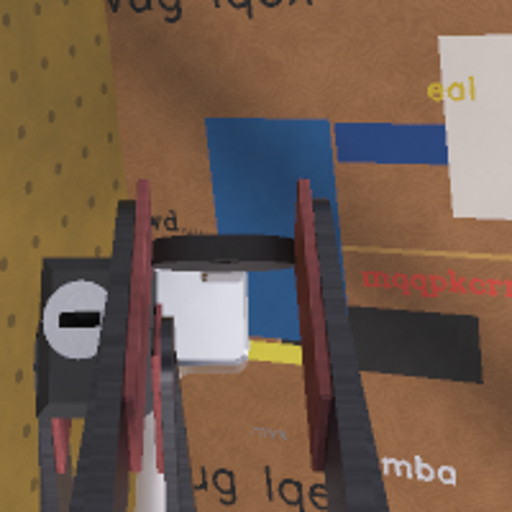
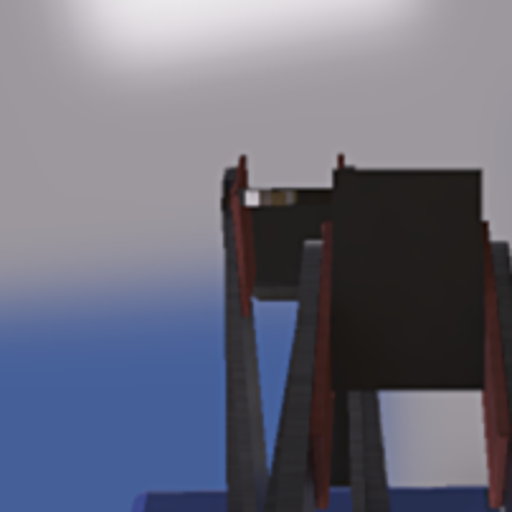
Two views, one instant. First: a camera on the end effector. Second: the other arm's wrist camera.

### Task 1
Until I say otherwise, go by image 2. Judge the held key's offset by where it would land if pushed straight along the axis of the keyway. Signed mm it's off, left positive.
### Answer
24.2 mm

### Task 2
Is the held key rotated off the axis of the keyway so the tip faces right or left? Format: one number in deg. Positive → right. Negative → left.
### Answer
0

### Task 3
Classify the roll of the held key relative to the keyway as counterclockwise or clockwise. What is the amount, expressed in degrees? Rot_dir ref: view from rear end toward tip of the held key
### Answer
0°

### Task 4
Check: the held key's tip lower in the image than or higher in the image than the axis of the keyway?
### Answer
higher
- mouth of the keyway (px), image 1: (80, 319)
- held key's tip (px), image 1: (220, 276)
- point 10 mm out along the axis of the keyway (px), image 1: (72, 317)
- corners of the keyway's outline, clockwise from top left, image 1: (59, 311), (101, 311), (100, 326), (59, 327)
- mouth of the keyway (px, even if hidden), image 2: (415, 240)
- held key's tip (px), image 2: (265, 198)
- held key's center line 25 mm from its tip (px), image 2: (280, 196)
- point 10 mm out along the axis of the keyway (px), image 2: (414, 237)
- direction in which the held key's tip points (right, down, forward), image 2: [0.01, -0.14, -0.99]

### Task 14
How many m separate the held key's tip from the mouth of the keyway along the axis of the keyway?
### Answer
Can't tell exactly at this size: about 0.0000 to 0.0100 m. A closer look would help.
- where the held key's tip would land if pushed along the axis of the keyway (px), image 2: (262, 198)
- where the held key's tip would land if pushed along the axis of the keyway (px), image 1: (220, 278)
